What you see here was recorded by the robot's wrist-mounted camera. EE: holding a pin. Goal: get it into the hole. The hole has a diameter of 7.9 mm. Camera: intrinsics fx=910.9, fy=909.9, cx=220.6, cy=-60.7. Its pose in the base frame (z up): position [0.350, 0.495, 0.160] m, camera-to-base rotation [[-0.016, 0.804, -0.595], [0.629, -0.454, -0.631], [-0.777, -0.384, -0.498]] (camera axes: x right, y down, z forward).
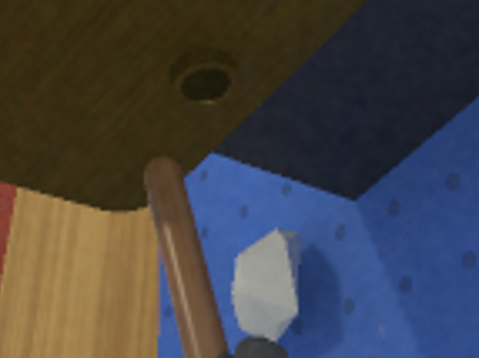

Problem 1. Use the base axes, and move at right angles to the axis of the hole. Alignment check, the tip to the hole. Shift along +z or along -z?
-z
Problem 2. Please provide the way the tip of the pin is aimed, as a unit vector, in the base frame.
[-0.95, -0.31, 0.10]
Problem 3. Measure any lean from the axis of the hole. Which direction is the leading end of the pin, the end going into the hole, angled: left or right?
left
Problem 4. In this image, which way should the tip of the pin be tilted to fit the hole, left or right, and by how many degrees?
Right, 4.0 degrees
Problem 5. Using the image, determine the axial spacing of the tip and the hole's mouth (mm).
7.8 mm
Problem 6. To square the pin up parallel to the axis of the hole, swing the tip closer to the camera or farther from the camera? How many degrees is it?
farther, 4.0°
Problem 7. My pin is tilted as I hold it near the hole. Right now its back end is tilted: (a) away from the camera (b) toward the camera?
a
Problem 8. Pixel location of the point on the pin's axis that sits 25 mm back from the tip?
[197, 314]
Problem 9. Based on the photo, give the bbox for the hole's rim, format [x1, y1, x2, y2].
[181, 69, 230, 103]
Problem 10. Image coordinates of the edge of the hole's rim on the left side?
[181, 91]
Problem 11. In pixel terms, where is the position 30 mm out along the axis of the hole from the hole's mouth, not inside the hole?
[244, 255]
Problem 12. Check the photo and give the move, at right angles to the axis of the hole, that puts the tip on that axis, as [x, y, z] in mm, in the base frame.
[-3.2, 9.9, -2.9]
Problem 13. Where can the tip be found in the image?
[159, 160]
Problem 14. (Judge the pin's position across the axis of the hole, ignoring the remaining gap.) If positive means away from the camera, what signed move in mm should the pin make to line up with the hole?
-5.6 mm
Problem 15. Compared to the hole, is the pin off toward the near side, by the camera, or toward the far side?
Toward the far side, 5.6 mm.
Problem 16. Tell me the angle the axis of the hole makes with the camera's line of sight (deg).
49.1°
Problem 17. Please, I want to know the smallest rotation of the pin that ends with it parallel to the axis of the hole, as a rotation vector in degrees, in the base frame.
[2, -5, 0]
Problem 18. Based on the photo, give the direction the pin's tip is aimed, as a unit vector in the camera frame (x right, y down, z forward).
[-0.25, -0.66, 0.71]
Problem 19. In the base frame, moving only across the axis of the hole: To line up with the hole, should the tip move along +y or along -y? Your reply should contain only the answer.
+y
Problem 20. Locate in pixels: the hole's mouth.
[206, 86]
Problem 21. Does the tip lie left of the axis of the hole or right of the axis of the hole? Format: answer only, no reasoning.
left
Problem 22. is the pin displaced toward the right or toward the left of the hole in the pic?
toward the left
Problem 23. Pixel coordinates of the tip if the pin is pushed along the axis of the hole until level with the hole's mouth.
[153, 120]
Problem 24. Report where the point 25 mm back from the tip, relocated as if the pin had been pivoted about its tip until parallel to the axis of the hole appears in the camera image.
[183, 312]
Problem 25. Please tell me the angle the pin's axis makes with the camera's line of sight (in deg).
56.8°
